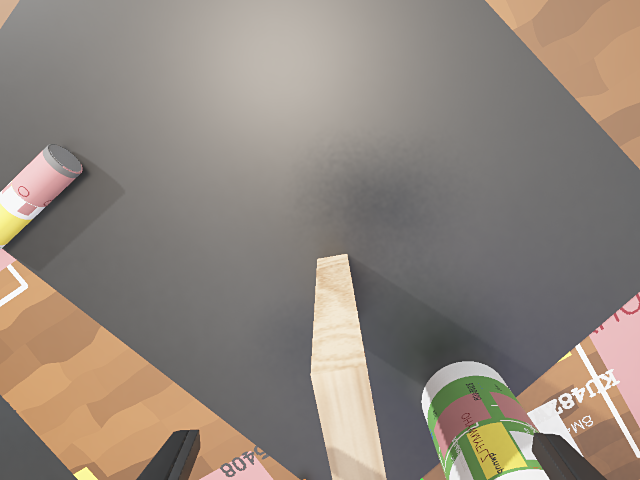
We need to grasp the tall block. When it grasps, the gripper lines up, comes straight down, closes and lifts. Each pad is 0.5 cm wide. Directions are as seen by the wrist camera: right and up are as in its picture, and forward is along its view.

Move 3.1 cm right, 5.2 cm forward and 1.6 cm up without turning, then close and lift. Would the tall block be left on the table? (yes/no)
yes

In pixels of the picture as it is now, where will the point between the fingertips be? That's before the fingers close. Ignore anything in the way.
[438, 328]
